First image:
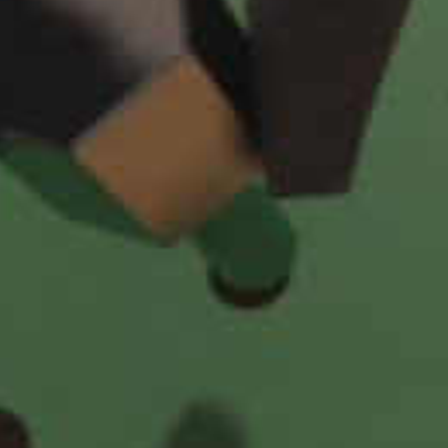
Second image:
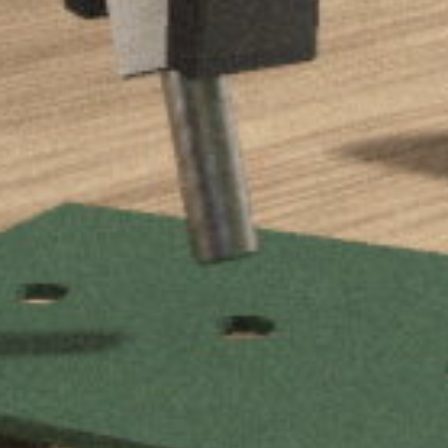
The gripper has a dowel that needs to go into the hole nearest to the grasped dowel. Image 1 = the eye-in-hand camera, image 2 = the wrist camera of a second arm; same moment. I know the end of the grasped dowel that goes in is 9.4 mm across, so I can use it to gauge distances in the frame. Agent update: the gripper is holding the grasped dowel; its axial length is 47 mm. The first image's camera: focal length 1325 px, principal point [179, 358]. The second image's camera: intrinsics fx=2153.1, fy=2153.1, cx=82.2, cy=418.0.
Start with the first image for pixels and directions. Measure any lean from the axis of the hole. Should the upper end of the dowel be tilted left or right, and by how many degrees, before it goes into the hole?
Right, 16.4 degrees
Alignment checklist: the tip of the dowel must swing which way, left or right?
left
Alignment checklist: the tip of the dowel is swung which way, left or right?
right
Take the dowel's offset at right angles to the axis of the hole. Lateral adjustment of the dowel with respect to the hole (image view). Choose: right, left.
Left
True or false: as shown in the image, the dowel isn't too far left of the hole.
True
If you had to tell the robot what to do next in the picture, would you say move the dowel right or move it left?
I'd say move it left.
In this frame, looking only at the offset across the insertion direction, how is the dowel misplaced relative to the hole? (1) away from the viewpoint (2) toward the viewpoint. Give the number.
2
